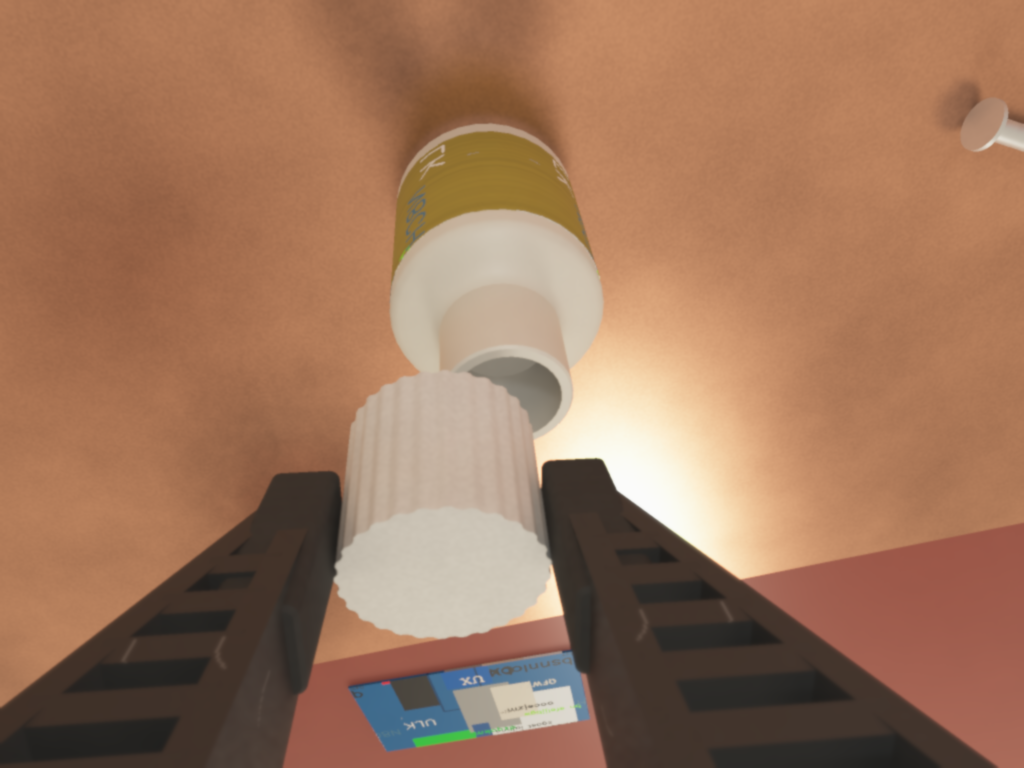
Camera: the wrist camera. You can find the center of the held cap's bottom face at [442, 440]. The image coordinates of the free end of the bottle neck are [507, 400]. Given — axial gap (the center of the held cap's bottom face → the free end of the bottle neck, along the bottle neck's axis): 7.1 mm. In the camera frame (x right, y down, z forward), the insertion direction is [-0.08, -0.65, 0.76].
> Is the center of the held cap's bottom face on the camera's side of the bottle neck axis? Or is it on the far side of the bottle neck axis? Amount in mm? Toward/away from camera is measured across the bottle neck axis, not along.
1.0 mm to the far side
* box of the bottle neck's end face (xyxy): [442, 348, 571, 445]
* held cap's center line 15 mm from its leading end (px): [443, 518]
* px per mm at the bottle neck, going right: 6.4
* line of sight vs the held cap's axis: 44.2°
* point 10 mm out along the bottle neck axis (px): [512, 444]
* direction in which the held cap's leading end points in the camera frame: [-0.08, -0.65, 0.76]
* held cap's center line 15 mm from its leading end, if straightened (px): [443, 518]
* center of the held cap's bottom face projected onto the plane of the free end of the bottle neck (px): [441, 409]
